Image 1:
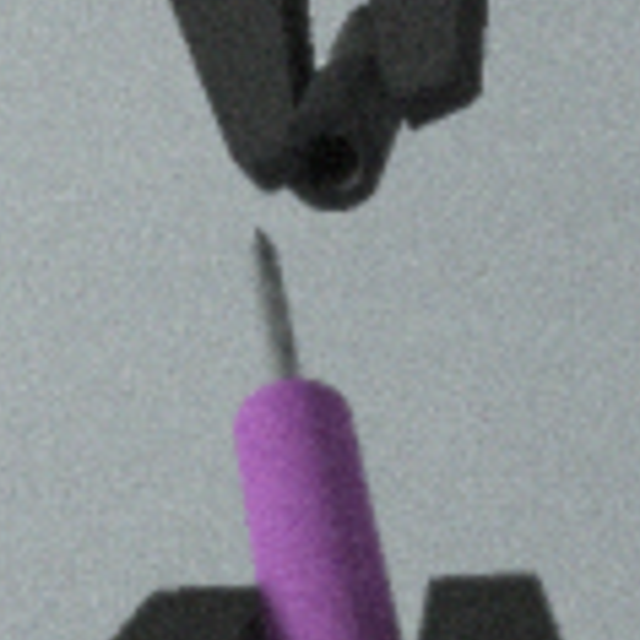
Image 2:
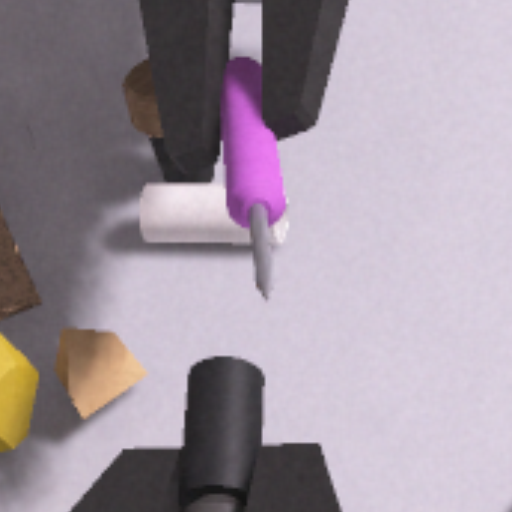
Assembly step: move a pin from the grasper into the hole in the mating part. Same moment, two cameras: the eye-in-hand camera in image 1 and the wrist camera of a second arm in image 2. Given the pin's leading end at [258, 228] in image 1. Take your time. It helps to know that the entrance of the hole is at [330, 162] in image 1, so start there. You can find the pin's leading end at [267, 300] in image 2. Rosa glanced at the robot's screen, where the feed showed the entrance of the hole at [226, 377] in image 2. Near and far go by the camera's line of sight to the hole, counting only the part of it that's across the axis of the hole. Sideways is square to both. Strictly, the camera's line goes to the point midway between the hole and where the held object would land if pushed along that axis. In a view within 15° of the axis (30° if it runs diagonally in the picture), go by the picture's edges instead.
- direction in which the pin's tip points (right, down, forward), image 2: [0.11, 0.49, -0.87]
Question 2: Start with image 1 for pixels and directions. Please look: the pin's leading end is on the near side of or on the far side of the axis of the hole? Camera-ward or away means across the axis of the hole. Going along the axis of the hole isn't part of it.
far side
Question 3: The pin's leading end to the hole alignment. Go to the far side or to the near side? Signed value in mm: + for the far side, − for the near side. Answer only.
-3
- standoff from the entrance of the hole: 10 mm
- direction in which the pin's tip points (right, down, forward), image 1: [-0.21, -0.51, 0.83]
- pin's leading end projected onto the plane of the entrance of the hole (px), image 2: [264, 374]
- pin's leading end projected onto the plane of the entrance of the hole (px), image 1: [281, 180]
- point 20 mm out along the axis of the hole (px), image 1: [285, 264]
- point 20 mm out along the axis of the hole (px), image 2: [235, 233]
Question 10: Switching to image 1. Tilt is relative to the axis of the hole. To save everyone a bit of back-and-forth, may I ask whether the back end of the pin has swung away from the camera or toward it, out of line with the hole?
Away
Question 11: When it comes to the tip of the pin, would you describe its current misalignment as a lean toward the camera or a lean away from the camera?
Toward
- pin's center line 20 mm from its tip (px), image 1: [289, 404]
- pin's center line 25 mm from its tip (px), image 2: [255, 192]
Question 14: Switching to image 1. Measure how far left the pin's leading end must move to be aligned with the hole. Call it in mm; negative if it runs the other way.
-3
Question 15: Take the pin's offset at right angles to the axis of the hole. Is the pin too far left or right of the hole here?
left
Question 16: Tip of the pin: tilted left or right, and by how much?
Left by 20°
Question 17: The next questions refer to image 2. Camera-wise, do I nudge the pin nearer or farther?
farther
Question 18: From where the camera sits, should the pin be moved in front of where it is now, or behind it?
behind
